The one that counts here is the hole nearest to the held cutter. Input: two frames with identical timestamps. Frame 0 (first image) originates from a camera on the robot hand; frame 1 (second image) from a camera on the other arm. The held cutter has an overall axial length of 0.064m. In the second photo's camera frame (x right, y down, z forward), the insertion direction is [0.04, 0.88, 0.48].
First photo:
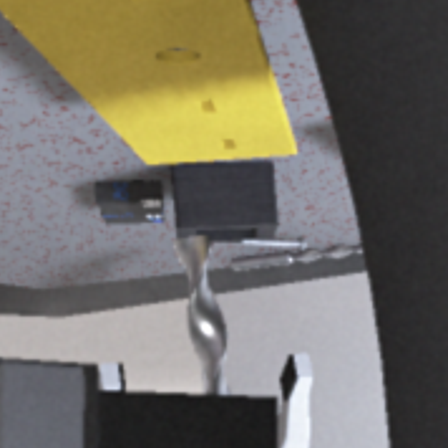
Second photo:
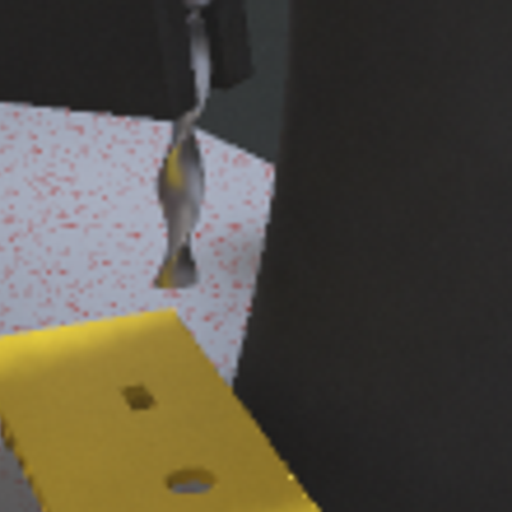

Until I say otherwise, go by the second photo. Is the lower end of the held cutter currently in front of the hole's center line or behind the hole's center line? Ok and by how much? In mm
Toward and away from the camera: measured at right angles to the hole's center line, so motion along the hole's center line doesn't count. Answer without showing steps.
0 mm

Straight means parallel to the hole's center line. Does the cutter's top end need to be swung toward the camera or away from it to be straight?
The top end needs to be swung away from the camera.

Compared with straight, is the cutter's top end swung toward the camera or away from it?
The top end is swung toward the camera.

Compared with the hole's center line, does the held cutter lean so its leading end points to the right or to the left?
left

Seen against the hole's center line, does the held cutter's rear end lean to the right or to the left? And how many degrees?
5 degrees right
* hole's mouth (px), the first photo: (178, 56)
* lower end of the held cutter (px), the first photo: (191, 237)
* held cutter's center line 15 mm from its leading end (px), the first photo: (209, 339)
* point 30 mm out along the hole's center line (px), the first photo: (195, 260)
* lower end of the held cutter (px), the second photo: (175, 283)
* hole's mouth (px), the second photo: (190, 480)
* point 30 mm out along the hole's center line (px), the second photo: (177, 259)
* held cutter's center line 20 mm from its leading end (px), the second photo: (183, 128)
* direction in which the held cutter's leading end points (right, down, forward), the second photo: [-0.06, 0.85, 0.53]
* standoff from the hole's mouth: 27 mm
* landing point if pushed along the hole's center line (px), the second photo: (187, 479)
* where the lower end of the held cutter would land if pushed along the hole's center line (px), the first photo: (175, 55)
